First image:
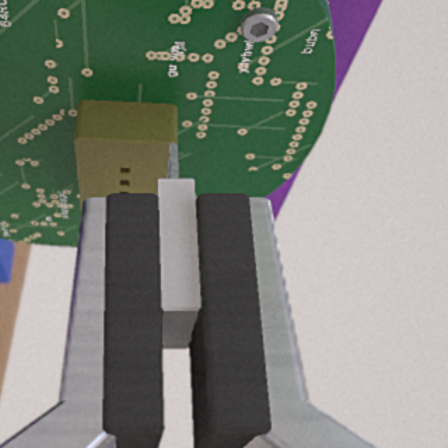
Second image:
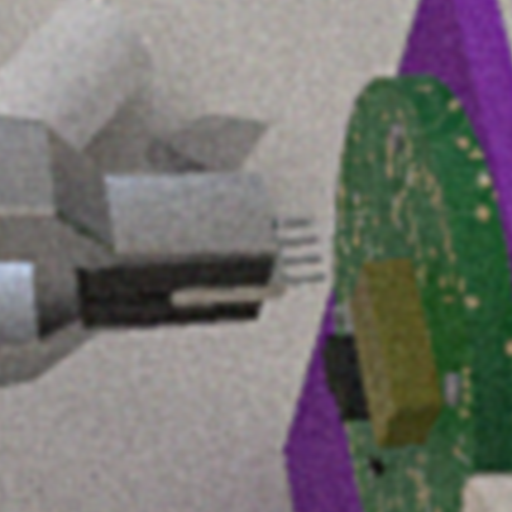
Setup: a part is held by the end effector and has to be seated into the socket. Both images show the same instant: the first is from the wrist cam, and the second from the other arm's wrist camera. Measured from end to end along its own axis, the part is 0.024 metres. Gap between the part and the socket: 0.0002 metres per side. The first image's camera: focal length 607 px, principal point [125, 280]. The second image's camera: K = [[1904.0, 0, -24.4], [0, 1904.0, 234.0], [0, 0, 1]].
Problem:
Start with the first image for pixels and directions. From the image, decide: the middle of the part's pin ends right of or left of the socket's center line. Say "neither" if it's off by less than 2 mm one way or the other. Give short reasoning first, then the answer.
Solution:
Tip at [170, 168], socket at [124, 189]
Gap along the axis ≈ 6.4 mm
Pushed straight in, it lands at [171, 131]
Its miss has a component of 44.4 px right
Scale that way ≈ 6.39 px/mm
Offset = 44.4 / 6.39 = 6.9 mm
=> Right
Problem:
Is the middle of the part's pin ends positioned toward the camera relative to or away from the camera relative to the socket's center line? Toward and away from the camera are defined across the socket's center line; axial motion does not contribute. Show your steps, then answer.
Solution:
The first image: tip at [170, 168], socket at [124, 189]
The second image: tip at [318, 249], socket at [370, 354]
Let g be the gap along the axis, d the offset away from the first image's camera, and s the offset to the right in the first image
s ≈ 6.9 mm
In the first image it looks -3.2 mm out along the axis: 0.84 g + 0.54 d - 0.02 s = -3.2
In the second image it looks -17.1 mm across the axis (down is positive): 0.89 d - 0.46 s = -17.1
Solving: g = 6.4 mm, d = -15.6 mm
=> Toward
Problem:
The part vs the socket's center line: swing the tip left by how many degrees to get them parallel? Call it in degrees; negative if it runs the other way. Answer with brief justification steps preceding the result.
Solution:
Tip at [170, 168]
20 mm back along its center line: [175, 300]
If it were straight, that would be at [167, 300]
The difference has a component of 7.4 px right
At about 7.9 px/mm, that's 7.4 / 7.9 = 0.9 mm
Its back end leans asin(0.9 / 20) = 3° that way, so its tip points left
=> -3
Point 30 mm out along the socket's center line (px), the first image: [114, 361]
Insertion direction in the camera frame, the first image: [0.05, -0.91, 0.41]
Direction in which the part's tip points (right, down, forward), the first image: [0.00, -0.91, 0.41]
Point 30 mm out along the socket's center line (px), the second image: [180, 367]
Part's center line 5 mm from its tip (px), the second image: [287, 250]
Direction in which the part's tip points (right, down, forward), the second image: [1.00, -0.04, 0.06]
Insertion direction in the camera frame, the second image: [1.00, -0.07, 0.02]
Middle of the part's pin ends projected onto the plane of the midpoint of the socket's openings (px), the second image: [359, 246]
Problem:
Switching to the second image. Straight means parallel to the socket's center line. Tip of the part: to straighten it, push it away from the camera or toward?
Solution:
Toward
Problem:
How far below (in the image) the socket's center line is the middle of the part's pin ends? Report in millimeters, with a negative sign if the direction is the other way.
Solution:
-17.1
